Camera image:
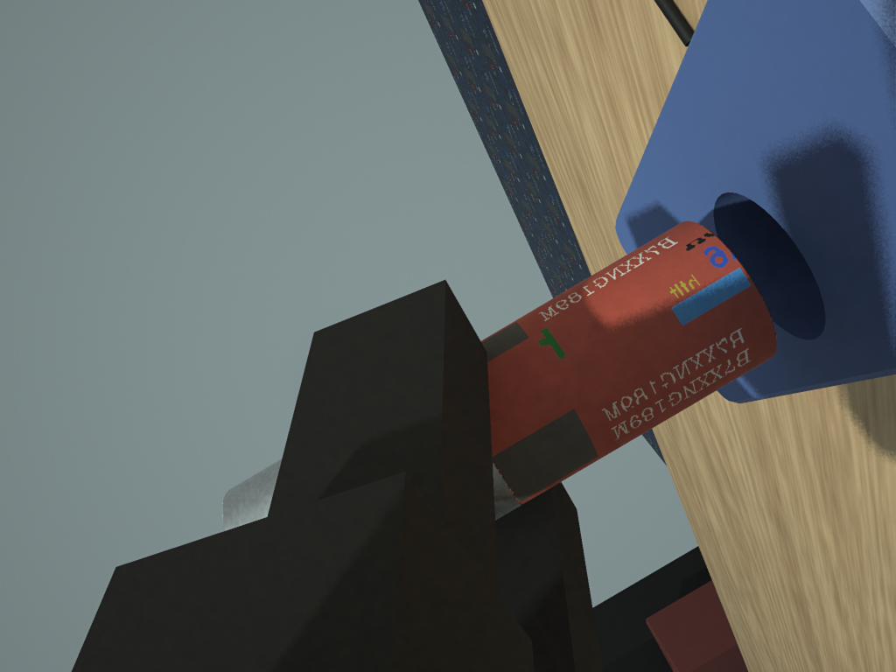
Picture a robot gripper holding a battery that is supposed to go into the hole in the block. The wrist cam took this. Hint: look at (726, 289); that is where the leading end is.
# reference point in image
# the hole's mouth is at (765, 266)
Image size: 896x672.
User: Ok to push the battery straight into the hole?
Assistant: Yes. It's lined up and straight, so guide it straight in.

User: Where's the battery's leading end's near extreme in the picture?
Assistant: (751, 274)

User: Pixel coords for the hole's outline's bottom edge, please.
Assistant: (813, 339)

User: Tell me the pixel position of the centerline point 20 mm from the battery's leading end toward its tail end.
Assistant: (594, 367)

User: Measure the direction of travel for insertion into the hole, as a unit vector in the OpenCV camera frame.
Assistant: [0.86, -0.51, -0.01]

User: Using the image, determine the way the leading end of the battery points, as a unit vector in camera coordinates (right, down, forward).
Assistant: [0.86, -0.51, -0.01]

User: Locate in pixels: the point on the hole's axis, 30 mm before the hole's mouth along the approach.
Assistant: (568, 383)

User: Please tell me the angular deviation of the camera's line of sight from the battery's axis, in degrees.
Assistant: 72

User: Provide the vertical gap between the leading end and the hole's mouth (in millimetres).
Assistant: 6

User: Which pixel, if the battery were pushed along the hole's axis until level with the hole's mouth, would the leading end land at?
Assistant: (766, 265)

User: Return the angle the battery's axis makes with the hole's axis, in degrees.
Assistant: 0
